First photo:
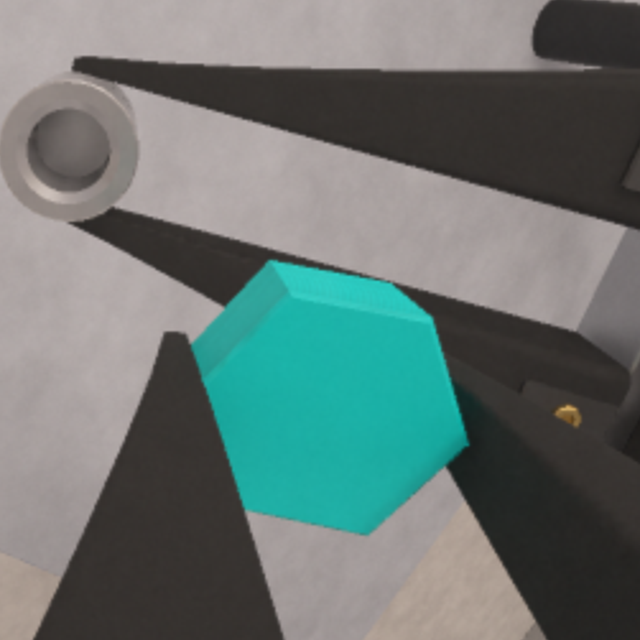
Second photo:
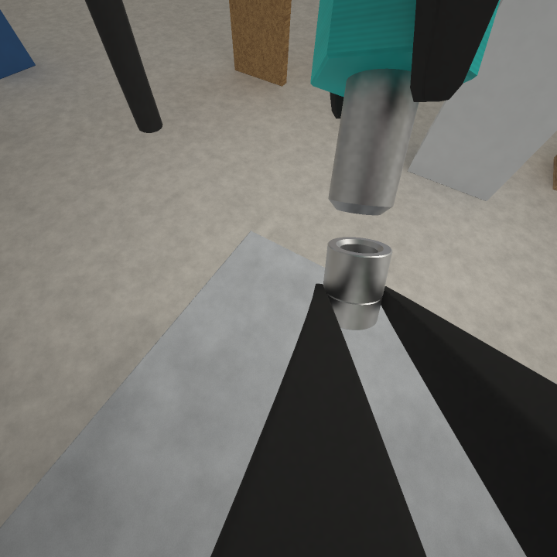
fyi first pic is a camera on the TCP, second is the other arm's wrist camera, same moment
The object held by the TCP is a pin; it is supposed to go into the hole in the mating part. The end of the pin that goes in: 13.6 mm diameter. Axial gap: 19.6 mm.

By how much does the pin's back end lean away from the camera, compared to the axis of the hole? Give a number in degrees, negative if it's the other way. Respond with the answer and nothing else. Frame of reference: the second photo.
+4
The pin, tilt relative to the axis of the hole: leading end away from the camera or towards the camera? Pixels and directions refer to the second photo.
towards
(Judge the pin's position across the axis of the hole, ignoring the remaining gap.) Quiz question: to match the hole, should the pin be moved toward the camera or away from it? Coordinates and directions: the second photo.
Away from it
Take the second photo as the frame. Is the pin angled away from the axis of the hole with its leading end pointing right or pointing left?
left
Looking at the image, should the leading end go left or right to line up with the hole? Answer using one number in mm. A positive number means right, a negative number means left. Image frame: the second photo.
+1.8
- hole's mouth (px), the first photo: [67, 152]
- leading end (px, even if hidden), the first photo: [278, 319]
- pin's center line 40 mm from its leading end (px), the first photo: [329, 416]
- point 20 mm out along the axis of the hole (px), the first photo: [58, 172]
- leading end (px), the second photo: [357, 211]
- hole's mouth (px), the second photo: [359, 245]
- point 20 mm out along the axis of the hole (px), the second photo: [368, 191]
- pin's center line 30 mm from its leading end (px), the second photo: [392, 38]
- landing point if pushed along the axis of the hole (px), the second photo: [345, 291]
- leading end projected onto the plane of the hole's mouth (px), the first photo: [259, 281]
